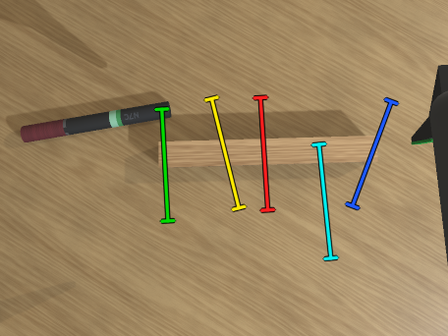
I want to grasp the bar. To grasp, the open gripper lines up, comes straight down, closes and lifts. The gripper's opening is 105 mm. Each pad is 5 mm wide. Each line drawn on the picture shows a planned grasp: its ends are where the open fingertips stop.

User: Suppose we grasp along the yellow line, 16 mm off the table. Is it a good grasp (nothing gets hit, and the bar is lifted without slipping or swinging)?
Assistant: Yes.
